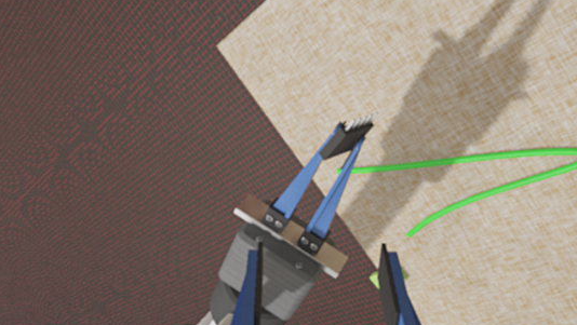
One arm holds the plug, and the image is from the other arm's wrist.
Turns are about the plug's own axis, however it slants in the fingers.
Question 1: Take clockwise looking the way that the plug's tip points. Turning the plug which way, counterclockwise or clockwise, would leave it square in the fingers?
Clockwise

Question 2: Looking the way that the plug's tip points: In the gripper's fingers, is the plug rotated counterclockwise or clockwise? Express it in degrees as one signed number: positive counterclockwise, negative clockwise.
24.4

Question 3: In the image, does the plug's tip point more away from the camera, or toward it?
Toward

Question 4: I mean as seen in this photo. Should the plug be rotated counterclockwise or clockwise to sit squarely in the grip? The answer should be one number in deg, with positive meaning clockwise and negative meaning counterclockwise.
-24.4
